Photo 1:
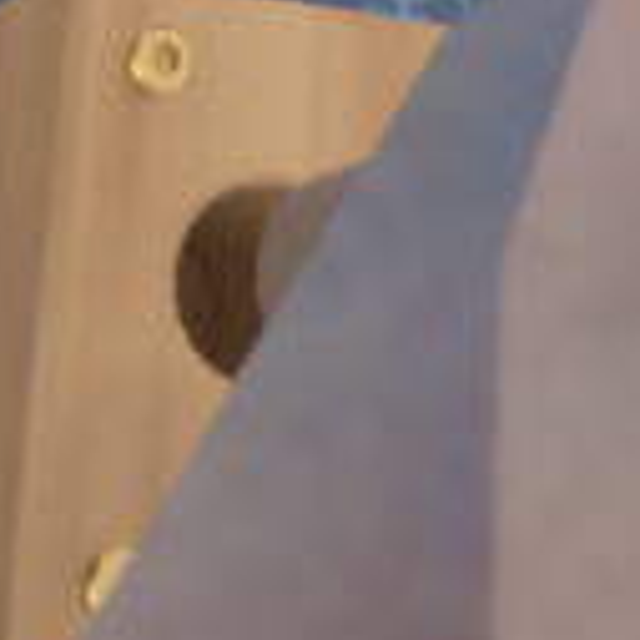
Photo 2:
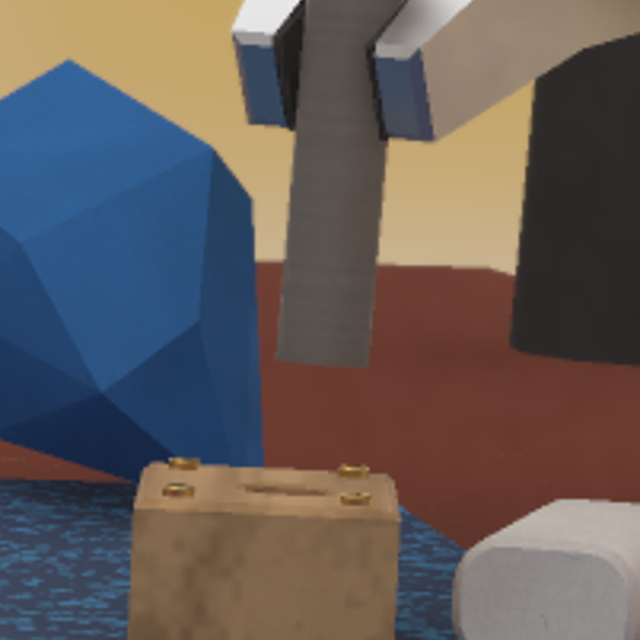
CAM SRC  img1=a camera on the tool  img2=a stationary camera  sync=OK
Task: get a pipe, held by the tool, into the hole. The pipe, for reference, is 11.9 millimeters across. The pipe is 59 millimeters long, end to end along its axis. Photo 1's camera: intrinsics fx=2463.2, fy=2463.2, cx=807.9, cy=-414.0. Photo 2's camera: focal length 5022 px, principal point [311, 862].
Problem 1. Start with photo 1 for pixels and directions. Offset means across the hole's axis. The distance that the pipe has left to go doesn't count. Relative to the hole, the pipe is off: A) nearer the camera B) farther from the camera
A

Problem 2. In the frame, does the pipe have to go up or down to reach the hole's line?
It has to go up in the frame.

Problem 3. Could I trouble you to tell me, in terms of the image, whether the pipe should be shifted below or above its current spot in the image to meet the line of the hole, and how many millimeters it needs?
Above, 1 mm
